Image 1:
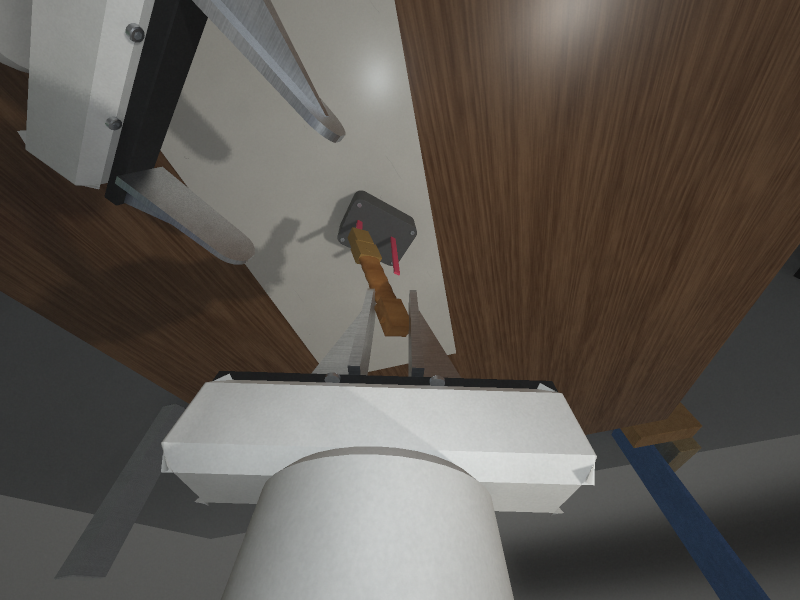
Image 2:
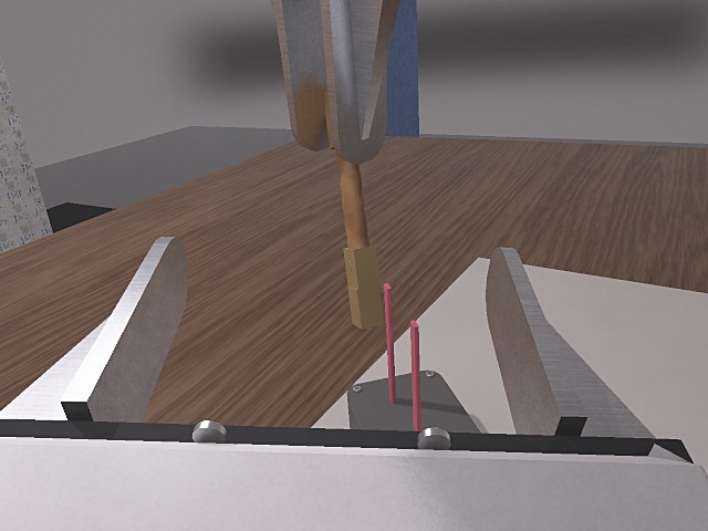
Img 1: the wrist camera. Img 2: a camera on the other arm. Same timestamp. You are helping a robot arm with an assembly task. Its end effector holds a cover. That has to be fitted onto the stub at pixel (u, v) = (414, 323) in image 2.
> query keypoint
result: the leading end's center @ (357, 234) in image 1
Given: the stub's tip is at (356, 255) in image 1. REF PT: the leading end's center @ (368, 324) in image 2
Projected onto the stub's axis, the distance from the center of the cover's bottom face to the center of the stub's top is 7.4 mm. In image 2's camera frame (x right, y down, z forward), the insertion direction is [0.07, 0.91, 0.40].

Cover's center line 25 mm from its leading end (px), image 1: (368, 258)
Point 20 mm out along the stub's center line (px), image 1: (355, 271)
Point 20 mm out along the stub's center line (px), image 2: (413, 274)
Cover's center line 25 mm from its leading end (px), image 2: (359, 253)
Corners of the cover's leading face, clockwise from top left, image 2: (352, 324), (376, 320), (386, 325), (361, 329)
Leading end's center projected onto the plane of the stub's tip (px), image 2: (370, 343)
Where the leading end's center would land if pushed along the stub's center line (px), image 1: (358, 229)
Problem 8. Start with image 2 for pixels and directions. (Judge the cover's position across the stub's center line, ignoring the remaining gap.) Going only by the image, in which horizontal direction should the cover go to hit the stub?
Rightward
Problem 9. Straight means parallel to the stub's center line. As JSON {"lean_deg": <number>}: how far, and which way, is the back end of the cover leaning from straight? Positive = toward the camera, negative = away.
{"lean_deg": -18.6}
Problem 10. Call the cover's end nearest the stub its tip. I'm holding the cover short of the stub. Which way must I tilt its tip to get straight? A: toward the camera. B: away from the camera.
B
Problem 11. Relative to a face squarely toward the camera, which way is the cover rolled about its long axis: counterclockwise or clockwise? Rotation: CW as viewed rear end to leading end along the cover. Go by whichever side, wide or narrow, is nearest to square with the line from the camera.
Counterclockwise
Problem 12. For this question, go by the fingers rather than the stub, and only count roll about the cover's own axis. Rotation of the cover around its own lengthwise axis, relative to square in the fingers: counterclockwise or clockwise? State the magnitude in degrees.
29.2 degrees clockwise
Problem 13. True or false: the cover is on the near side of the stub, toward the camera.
True
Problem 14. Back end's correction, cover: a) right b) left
a
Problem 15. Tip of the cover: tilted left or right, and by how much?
Right by 4.5°
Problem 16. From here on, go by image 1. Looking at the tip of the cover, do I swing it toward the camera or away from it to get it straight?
Away
